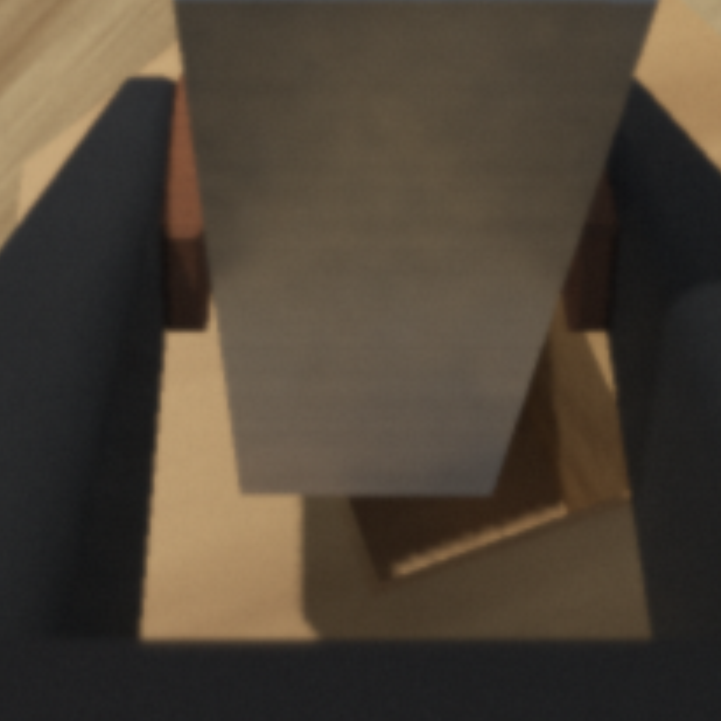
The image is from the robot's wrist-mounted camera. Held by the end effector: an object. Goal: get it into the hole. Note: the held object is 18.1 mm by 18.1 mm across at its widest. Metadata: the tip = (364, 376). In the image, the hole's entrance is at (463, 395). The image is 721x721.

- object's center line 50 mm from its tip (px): (387, 92)
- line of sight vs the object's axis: 16.9 degrees
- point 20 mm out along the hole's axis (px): (482, 314)
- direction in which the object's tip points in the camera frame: [-0.01, 0.40, 0.92]

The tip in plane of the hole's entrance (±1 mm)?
no
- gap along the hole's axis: 13.7 mm
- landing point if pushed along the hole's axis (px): (360, 426)
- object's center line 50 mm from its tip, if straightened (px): (387, 88)

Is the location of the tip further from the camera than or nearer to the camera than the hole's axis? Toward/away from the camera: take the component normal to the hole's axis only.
nearer

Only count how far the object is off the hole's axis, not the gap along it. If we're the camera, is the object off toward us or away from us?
toward us

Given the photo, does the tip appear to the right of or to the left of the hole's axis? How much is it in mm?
left, 7.8 mm

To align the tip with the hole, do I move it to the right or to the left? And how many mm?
right, 7.8 mm

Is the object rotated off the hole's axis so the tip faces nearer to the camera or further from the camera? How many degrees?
further, 0.3 degrees

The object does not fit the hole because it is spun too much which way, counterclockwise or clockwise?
clockwise
